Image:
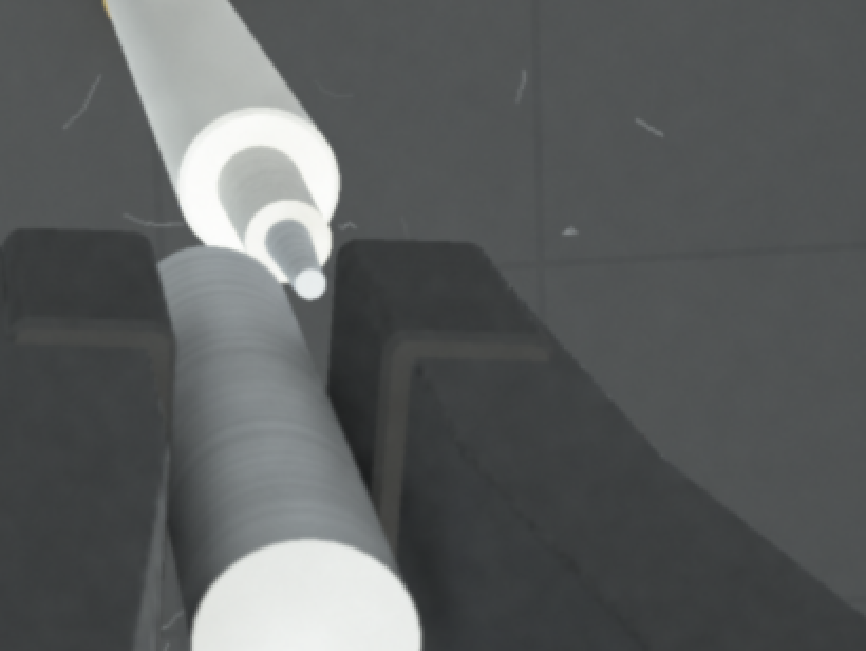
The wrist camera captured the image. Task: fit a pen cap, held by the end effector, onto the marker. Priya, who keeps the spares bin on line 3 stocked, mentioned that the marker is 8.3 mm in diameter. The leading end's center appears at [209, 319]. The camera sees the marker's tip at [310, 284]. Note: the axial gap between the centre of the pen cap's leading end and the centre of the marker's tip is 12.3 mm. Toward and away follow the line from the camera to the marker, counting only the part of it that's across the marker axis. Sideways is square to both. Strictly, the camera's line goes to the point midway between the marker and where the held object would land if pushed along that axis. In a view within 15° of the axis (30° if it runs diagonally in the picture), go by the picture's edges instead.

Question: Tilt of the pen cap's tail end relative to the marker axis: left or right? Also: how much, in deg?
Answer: left, 1°
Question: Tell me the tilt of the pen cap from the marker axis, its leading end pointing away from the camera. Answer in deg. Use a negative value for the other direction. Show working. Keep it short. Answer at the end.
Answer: Leading end at [209, 319]
30 mm back along its center line: [269, 521]
If it were straight, that would be at [271, 498]
The difference has a component of 20.2 px away from the camera
At about 15.68 px/mm, that's 20.2 / 15.68 = 1.3 mm
Its tail end leans asin(1.3 / 30) = 2° that way, so its leading end points towards the camera
Final answer: -2
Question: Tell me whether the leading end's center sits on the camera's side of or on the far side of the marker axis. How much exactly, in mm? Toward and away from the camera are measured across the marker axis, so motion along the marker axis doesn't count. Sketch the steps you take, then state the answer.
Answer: Leading end at [209, 319], marker at [310, 284]
Gap along the axis ≈ 12.3 mm
Pushed straight on, it lands at [190, 265]
Its miss has a component of 62.8 px towards the camera
Scale that way ≈ 11.69 px/mm
Offset = 62.8 / 11.69 = 5.4 mm
Final answer: camera's side, 5.4 mm
